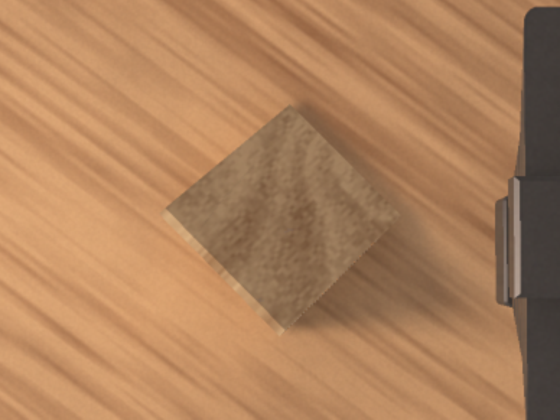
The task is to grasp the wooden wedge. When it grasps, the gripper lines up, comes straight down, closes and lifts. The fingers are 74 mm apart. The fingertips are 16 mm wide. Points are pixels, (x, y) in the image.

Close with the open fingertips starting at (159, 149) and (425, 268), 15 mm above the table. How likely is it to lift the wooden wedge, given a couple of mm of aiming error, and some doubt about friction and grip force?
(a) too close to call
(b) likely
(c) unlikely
a
